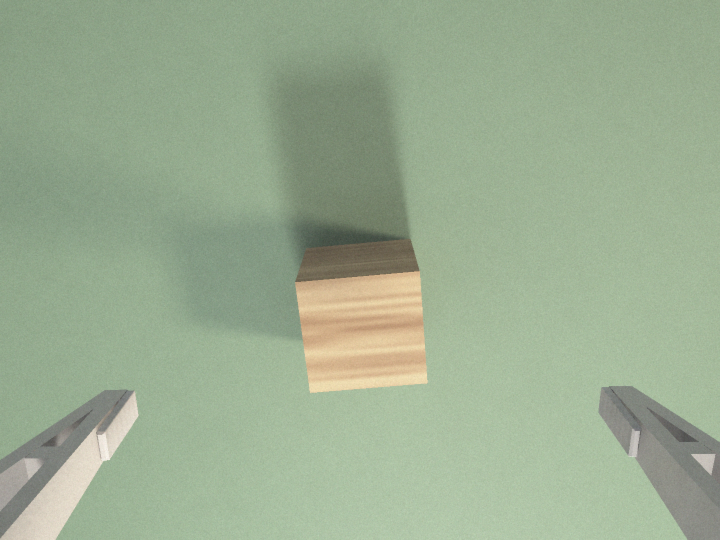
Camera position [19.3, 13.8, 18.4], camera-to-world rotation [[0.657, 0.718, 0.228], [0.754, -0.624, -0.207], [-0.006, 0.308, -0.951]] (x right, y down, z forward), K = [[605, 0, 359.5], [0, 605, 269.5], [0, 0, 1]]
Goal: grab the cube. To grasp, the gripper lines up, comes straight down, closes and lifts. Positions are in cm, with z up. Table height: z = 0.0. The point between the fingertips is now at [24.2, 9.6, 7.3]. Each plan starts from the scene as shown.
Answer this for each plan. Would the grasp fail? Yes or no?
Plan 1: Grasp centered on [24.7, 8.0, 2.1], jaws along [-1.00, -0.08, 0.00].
Yes
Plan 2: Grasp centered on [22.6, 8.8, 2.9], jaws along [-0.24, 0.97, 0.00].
Yes
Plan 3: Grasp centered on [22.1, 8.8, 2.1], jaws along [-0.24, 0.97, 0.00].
Yes
